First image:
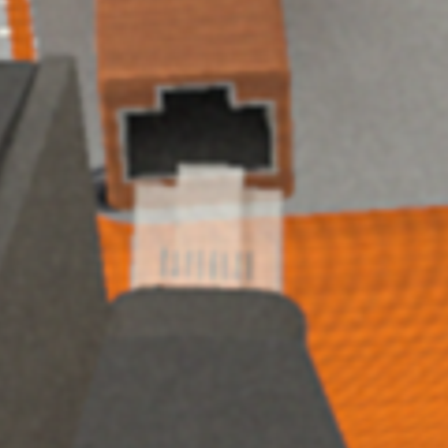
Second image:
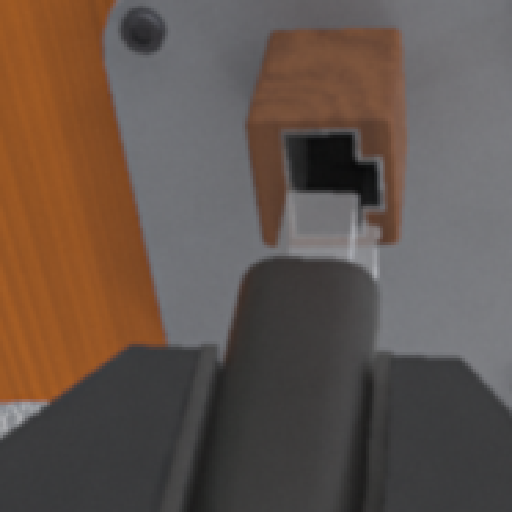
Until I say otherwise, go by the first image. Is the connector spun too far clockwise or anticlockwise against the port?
clockwise
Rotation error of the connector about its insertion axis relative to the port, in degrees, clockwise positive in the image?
+5
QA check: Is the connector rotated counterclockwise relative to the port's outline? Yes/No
No
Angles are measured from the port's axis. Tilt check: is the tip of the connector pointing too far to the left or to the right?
right
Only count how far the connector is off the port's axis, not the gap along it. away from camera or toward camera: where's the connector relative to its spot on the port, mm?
toward camera, 1 mm
